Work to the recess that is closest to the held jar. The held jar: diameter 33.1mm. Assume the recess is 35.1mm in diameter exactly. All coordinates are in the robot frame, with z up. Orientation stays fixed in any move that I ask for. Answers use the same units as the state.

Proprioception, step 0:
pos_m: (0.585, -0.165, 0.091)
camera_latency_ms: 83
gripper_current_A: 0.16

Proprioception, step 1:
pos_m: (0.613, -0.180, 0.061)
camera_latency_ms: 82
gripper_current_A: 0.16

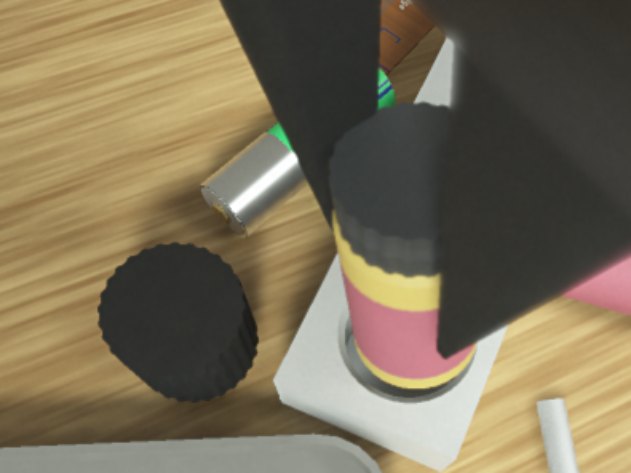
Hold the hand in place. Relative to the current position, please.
(0.000, 0.000, 0.000)

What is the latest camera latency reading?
82 ms

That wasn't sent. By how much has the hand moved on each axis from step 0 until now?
(0.028, -0.015, -0.030)
